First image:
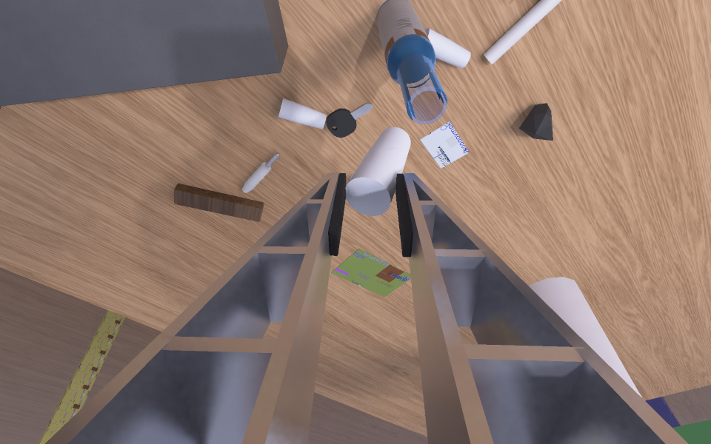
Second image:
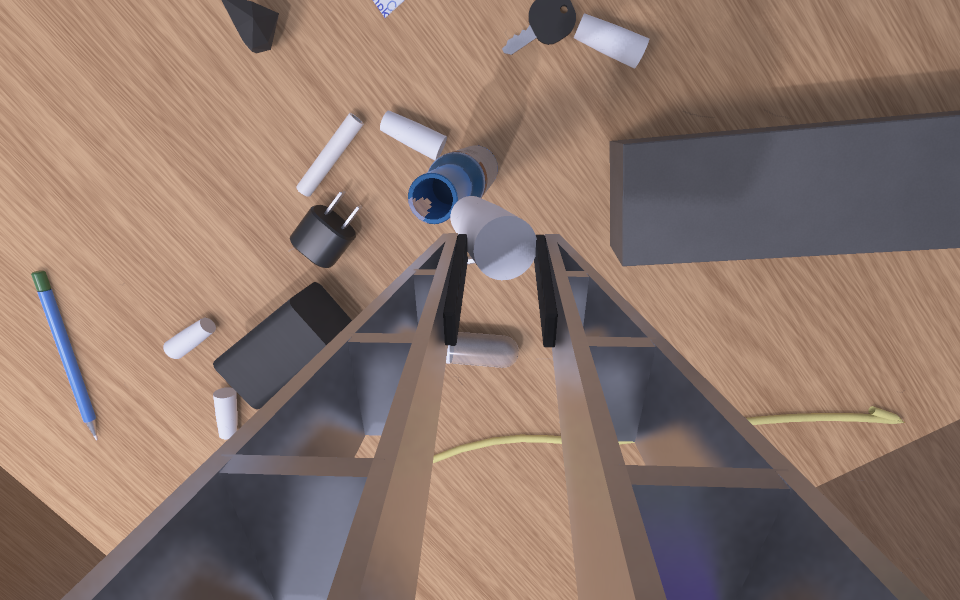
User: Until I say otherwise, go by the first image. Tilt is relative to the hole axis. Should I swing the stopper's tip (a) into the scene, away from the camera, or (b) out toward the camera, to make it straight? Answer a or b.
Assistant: b

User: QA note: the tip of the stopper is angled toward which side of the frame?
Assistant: Right

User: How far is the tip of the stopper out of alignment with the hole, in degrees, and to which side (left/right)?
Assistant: 18.4 degrees, right

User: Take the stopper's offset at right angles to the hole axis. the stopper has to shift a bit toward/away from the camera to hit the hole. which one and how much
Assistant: away, 6.2 mm

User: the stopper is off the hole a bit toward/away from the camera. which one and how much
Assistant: toward, 6.2 mm

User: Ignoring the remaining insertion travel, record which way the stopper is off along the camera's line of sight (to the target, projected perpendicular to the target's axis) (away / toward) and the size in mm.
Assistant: Toward, 6.2 mm

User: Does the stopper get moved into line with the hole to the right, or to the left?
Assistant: right

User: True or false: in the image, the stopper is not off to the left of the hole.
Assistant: False
